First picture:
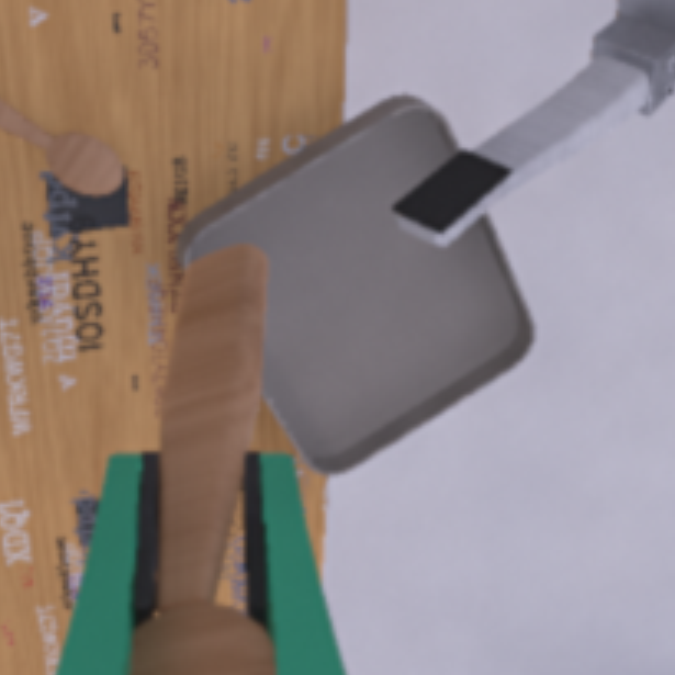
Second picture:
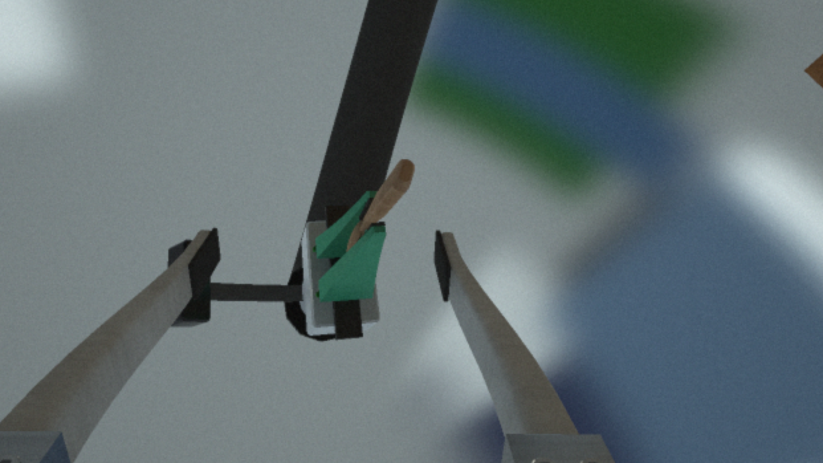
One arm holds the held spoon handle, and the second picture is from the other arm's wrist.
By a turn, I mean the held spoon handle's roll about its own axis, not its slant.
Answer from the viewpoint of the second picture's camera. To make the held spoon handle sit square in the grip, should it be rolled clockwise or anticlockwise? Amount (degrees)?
Anticlockwise, 24°
